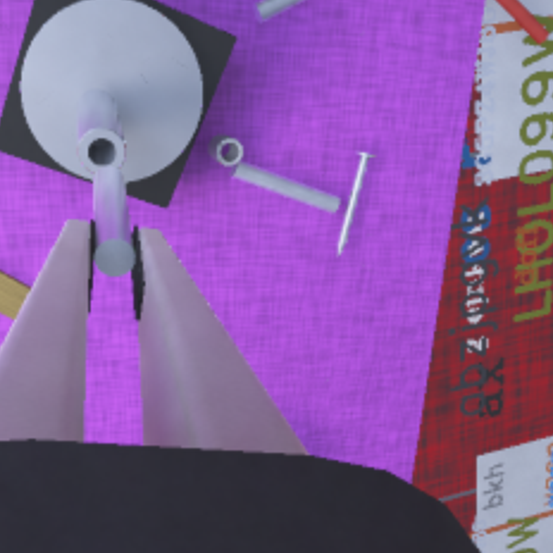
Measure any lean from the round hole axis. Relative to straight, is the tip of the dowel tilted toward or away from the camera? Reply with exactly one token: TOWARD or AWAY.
AWAY
